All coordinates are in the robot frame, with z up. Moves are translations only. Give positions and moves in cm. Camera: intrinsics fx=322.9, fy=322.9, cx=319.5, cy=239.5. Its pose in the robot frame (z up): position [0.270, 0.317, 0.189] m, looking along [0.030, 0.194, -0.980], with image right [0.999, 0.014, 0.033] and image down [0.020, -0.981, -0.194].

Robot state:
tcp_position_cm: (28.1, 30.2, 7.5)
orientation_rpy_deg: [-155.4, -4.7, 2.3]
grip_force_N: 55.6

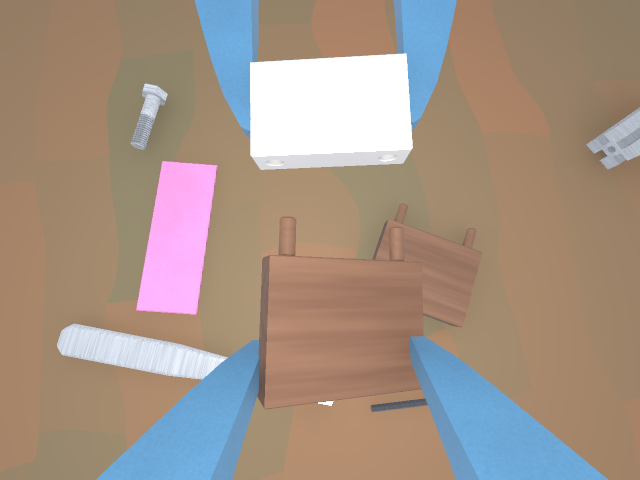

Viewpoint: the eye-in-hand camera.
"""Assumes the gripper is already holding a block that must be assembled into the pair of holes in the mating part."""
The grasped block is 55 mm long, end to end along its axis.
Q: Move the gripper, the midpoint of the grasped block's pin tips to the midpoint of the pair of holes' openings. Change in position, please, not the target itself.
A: (-0.5, 2.4, -0.3)
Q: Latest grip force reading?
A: 55.6 N
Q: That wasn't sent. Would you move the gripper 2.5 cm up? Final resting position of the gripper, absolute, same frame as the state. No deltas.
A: (28.1, 30.2, 10.0)
